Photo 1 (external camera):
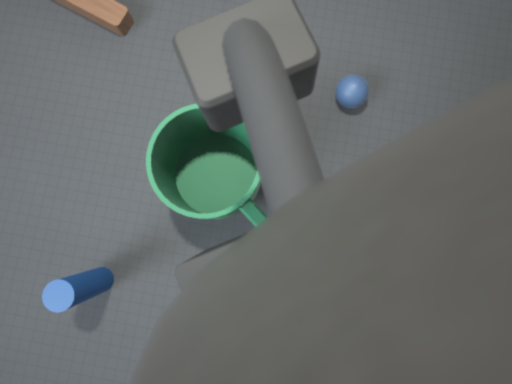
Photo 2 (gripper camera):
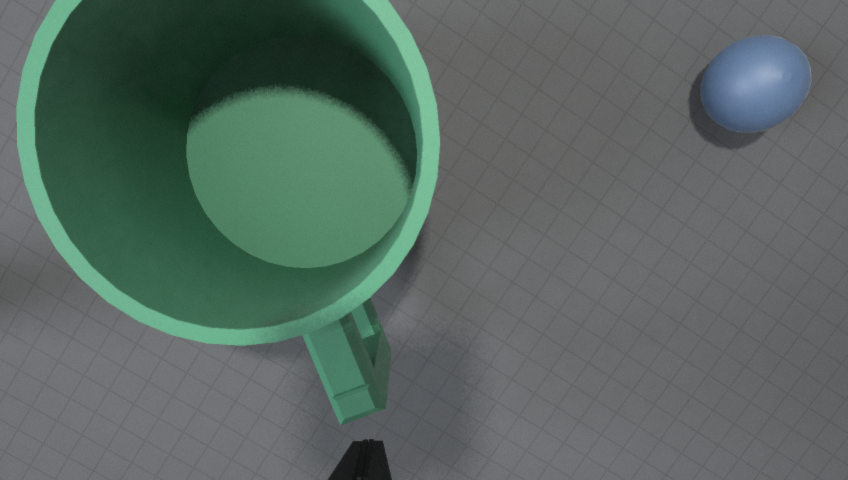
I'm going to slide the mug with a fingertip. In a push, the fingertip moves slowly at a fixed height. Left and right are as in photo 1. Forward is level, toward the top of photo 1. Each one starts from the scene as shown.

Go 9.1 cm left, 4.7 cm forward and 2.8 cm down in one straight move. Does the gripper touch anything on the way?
Yes.

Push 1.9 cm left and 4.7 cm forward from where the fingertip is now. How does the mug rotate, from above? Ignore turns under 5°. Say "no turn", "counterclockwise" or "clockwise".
counterclockwise

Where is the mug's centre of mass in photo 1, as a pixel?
(217, 174)

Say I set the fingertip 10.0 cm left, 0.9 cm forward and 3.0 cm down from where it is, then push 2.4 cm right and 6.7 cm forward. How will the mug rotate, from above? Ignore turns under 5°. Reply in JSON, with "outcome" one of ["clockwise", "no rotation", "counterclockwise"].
{"outcome": "clockwise"}

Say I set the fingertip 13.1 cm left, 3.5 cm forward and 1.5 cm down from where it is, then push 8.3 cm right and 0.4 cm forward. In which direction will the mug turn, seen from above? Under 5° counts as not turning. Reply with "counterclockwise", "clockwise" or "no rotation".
counterclockwise

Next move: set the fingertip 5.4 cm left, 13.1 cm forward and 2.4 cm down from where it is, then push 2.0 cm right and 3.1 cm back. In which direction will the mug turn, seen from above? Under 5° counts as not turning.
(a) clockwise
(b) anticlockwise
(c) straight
a
